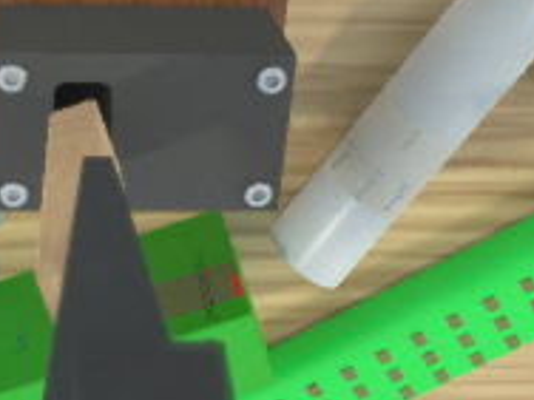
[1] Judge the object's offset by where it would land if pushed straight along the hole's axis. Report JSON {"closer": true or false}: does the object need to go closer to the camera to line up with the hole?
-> {"closer": true}
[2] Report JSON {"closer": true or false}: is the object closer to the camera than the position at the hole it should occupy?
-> {"closer": false}
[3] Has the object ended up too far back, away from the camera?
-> Yes
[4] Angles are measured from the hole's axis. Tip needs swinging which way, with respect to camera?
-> Toward the camera.
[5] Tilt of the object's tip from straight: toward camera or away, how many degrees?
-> Away, 13°
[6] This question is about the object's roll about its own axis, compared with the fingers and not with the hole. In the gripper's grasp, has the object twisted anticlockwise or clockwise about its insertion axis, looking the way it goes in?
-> Anticlockwise
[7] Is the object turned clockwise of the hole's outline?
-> No.
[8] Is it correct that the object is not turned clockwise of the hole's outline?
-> Yes
